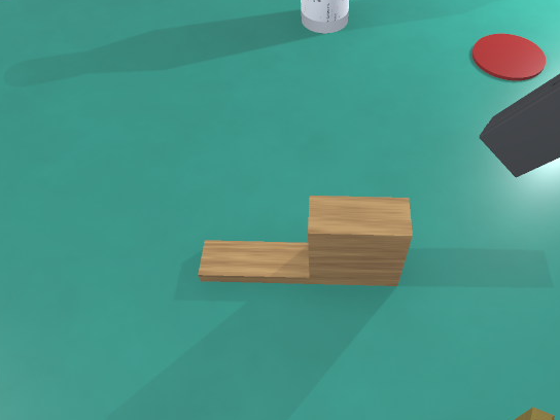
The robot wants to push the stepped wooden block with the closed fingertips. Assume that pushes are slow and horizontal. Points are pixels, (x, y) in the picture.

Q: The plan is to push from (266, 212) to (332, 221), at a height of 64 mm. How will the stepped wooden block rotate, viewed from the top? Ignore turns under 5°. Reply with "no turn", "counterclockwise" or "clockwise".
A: no turn
